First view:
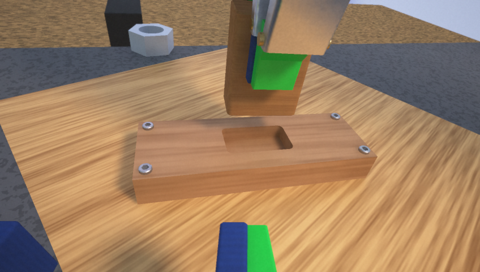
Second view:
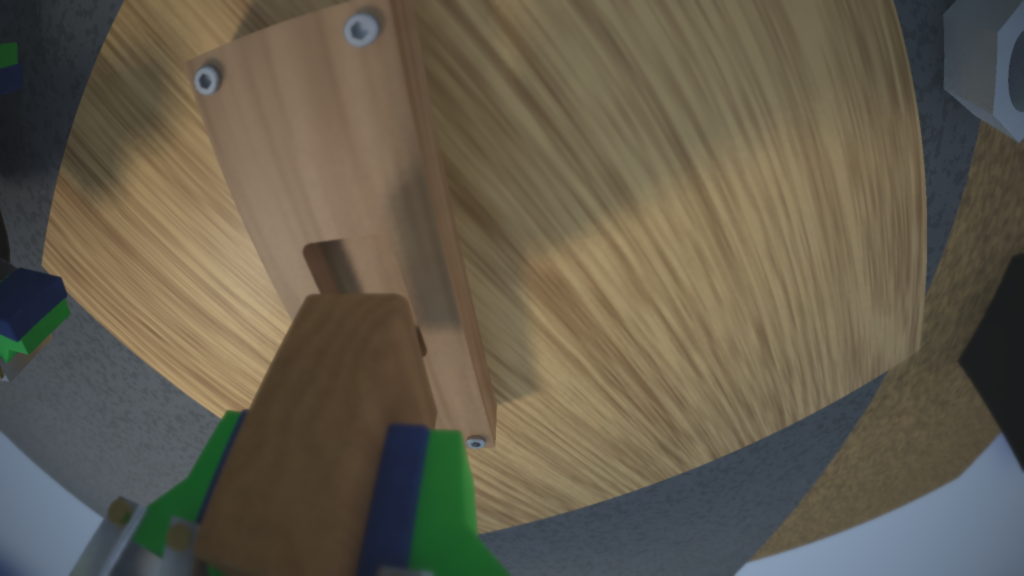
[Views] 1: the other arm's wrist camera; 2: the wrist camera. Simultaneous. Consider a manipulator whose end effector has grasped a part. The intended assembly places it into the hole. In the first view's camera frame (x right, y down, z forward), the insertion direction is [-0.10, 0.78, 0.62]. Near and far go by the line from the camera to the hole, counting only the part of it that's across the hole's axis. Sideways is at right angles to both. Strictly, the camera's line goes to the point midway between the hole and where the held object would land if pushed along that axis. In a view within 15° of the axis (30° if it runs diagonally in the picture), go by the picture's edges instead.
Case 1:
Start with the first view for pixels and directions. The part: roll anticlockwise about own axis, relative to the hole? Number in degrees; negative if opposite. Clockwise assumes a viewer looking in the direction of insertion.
-4
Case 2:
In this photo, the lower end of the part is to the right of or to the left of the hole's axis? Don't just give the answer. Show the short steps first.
Leading end at (258, 105), hole at (256, 138)
Gap along the axis ≈ 18.0 mm
Pushed straight in, it lands at (253, 131)
Its miss has a component of 4.2 px to the left
Scale that way ≈ 1.72 px/mm
Offset = 4.2 / 1.72 = 2.4 mm
=> left
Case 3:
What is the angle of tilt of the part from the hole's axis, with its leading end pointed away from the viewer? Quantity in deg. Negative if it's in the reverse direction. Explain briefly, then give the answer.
If it were straight, the part would be seen about 59° from end-on
It's seen about 58° from end-on
Its back end leans 59 - 58 = 1° toward the viewer, so its leading end points away from the viewer
=> 1
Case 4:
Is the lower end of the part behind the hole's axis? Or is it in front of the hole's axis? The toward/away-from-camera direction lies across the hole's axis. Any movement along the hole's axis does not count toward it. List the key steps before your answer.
The first view: leading end at (258, 105), hole at (256, 138)
The second view: leading end at (376, 361), hole at (367, 305)
Let g be the gap along the axis, d the offset away from the first view's camera, and s the offset to the right in the first view
s ≈ -2.5 mm
In the first view it looks 18.0 mm out along the axis: 0.79 g + 0.62 d + 0.01 s = 18.0
In the second view it looks 5.6 mm across the axis (right is positive): 0.98 d + 0.21 s = 5.6
Solving: g = 17.9 mm, d = 6.2 mm
=> behind
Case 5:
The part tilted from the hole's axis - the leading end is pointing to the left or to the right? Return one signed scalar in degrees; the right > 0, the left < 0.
-1
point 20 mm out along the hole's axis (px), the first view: (262, 108)
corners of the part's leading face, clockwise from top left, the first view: (224, 95), (284, 96), (294, 115), (228, 115)
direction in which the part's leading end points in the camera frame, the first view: [-0.11, 0.76, 0.64]
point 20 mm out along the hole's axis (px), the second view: (344, 369)
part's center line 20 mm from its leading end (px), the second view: (351, 444)
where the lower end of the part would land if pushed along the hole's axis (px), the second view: (393, 303)
